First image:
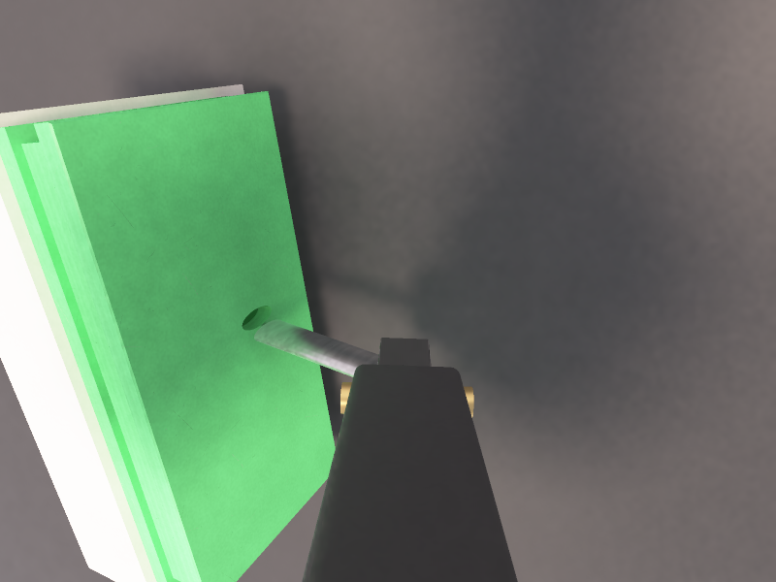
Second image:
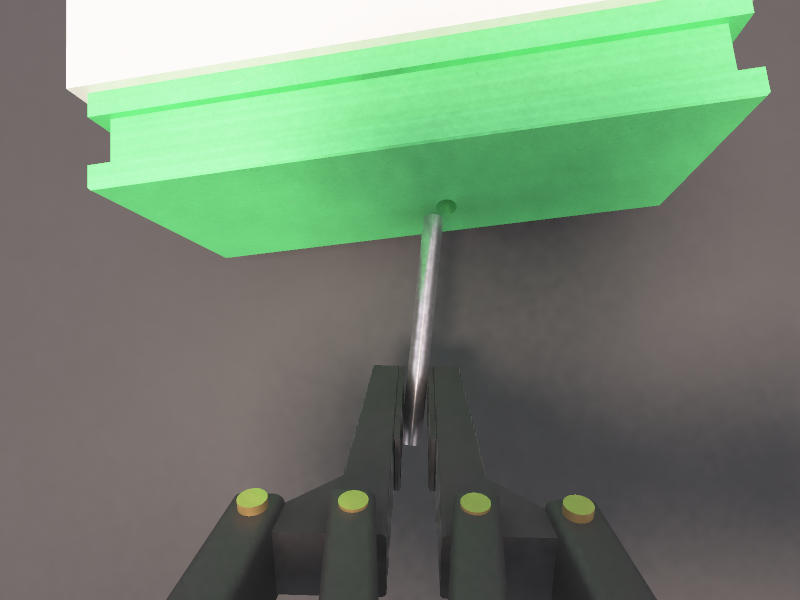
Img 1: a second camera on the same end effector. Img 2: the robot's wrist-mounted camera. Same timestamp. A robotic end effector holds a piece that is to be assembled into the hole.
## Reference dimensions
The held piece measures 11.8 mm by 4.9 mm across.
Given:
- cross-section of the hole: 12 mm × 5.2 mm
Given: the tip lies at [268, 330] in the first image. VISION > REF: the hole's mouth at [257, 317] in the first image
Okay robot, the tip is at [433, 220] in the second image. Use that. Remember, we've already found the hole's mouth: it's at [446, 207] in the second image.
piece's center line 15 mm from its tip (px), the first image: [313, 346]
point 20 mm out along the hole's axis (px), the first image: [316, 325]
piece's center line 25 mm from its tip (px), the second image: [423, 320]
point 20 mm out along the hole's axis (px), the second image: [454, 286]
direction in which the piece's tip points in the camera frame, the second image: [0.10, -0.99, 0.14]
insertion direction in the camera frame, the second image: [-0.09, -0.98, 0.16]
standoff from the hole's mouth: 0.29 cm
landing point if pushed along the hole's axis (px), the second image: [432, 209]
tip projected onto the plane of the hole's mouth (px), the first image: [260, 328]
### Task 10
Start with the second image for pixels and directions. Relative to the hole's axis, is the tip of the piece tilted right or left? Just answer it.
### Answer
right
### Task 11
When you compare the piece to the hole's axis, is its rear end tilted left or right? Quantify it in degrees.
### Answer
left, 11.1 degrees
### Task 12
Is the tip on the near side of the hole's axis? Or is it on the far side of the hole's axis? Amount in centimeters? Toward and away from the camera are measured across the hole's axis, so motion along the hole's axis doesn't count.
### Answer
far side, 0.05 cm
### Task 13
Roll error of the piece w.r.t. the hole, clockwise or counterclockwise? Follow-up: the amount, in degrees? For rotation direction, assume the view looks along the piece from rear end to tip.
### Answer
clockwise, 6.4 degrees
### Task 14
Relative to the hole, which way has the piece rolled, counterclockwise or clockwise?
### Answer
clockwise
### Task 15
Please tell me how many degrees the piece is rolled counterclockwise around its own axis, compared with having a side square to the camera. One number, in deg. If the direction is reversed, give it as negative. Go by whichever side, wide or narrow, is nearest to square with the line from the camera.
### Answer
-0.1
